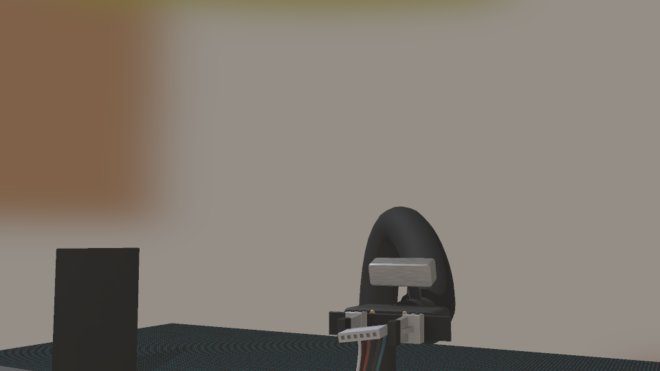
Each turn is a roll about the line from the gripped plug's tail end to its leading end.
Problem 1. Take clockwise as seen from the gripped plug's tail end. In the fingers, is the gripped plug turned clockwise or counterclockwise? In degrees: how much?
clockwise, 8°
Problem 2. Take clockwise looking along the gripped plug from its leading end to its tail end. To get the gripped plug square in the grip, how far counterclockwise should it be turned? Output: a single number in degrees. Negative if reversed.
-8
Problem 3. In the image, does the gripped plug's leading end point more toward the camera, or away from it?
toward
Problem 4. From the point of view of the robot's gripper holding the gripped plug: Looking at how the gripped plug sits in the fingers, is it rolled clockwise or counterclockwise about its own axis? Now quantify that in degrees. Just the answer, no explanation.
clockwise, 8°
